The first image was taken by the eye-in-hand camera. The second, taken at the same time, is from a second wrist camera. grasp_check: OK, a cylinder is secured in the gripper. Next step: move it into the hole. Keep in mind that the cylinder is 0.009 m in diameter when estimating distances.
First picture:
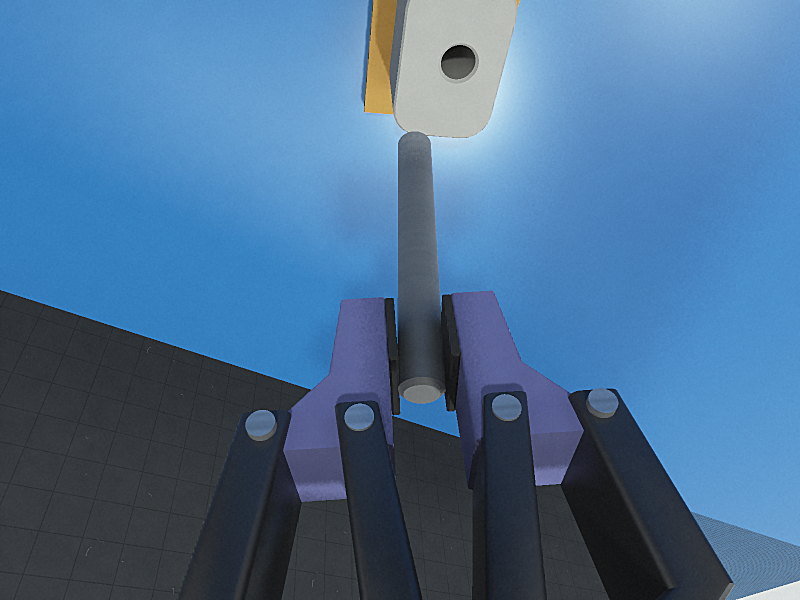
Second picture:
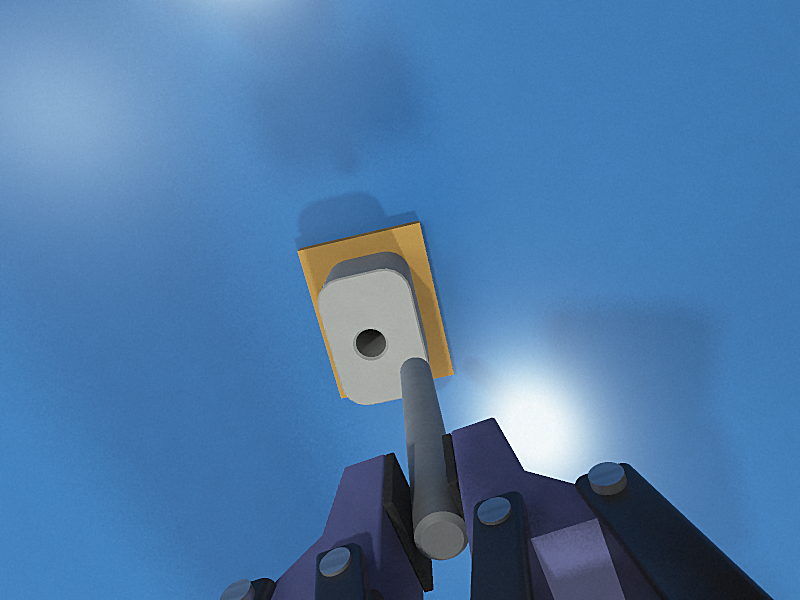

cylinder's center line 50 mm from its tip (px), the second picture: [428, 455]
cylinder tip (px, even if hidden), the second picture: [415, 370]
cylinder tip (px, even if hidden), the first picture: [414, 143]
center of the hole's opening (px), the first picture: [458, 63]
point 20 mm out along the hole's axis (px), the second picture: [367, 367]
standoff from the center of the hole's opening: 41.0 mm
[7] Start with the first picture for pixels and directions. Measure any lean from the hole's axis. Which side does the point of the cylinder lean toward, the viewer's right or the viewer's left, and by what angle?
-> The viewer's right, 4°
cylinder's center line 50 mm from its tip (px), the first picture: [418, 282]
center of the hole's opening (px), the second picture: [370, 344]
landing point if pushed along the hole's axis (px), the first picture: [404, 73]
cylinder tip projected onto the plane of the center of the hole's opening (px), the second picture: [413, 322]
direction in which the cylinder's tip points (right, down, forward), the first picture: [0.00, -0.78, 0.63]
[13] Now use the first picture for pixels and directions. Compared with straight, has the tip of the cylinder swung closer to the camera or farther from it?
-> closer
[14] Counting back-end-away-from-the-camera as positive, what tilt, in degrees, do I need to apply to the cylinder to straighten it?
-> -3 degrees
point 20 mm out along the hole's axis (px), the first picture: [467, 94]
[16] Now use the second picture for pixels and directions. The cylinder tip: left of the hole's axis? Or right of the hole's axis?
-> right
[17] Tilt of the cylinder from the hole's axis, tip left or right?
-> left
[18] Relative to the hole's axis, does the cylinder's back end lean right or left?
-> right
